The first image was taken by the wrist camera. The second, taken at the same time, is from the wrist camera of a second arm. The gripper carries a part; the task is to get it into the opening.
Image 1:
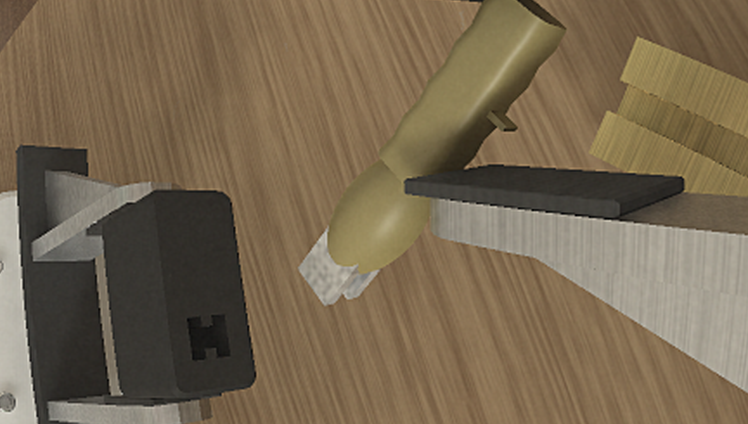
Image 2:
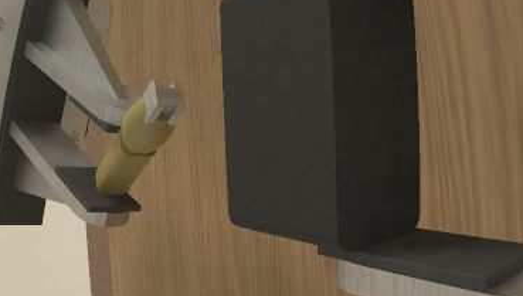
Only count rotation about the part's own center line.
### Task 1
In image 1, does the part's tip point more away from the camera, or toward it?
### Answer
away

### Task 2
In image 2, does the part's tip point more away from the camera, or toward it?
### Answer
toward

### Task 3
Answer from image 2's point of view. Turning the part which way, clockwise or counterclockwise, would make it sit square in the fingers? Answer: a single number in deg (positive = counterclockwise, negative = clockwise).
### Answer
-7
